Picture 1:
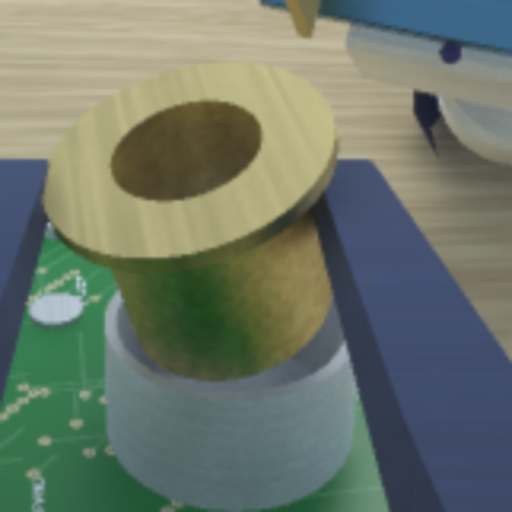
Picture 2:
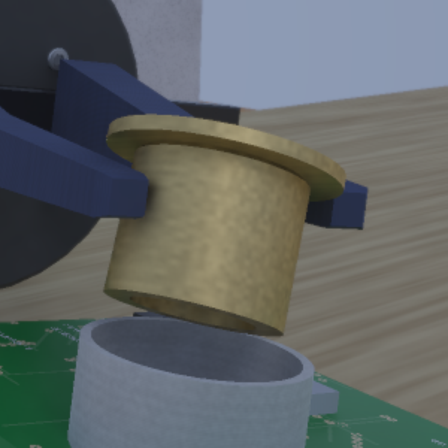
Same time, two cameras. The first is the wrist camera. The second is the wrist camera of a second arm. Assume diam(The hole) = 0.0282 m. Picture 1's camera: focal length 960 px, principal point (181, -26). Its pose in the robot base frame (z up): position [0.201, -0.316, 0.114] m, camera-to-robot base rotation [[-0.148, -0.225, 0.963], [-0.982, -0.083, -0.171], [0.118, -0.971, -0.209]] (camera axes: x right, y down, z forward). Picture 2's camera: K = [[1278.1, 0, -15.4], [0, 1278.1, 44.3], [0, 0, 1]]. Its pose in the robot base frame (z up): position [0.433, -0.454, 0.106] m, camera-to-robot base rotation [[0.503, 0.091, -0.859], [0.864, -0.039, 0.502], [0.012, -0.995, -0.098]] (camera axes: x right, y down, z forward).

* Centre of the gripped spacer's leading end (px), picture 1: (230, 295)
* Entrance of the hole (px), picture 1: (230, 317)
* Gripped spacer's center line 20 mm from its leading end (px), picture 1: (191, 166)
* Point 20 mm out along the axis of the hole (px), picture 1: (232, 167)
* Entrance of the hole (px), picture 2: (195, 348)
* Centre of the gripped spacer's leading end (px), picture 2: (192, 313)
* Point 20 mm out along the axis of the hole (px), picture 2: (213, 200)
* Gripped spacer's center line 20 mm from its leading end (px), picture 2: (221, 171)
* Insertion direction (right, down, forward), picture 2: [-0.11, 0.99, 0.04]
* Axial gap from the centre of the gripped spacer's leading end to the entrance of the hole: 4.2 mm
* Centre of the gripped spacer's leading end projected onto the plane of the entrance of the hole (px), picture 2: (188, 344)
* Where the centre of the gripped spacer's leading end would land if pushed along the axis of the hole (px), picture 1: (230, 326)
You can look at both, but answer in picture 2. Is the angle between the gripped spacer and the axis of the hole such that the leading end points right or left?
Left
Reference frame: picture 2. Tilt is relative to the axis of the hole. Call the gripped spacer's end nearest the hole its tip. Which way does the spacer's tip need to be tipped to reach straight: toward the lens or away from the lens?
Away from the lens, by 19°.
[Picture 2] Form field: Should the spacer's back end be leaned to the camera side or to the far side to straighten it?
The back end should be leaned 19° to the camera side.
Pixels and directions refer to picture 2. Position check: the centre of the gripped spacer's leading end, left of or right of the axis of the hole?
Left
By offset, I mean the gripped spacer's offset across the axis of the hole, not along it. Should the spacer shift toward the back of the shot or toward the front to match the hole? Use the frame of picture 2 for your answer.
Toward the front
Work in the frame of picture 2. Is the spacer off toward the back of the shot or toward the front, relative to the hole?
Toward the back
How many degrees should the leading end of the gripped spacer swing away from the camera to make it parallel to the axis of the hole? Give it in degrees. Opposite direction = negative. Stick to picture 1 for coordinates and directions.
-14
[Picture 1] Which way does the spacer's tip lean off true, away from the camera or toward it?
Away
